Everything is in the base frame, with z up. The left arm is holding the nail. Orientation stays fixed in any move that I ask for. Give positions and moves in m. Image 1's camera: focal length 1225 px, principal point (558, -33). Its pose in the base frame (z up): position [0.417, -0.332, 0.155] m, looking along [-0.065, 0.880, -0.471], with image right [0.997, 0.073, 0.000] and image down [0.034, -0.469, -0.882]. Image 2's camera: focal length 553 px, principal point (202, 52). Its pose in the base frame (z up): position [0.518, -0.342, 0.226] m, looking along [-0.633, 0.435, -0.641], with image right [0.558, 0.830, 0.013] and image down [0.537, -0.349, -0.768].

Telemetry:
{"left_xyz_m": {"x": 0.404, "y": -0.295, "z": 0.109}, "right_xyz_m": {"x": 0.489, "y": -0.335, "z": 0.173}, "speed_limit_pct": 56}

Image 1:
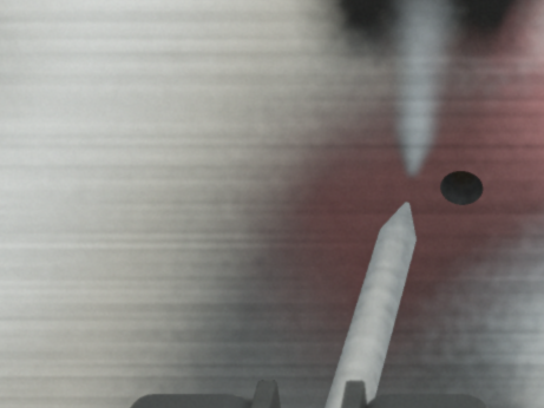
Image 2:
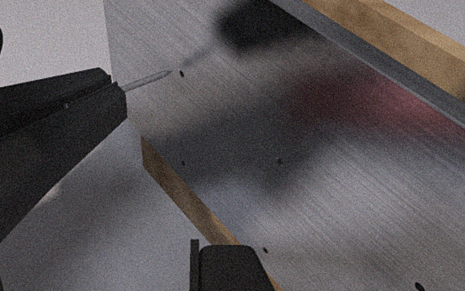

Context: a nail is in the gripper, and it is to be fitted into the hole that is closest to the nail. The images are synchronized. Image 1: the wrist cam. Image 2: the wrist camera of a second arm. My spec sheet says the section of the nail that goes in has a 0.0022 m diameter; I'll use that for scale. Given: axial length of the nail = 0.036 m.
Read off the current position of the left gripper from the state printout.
{"x": 0.404, "y": -0.295, "z": 0.109}
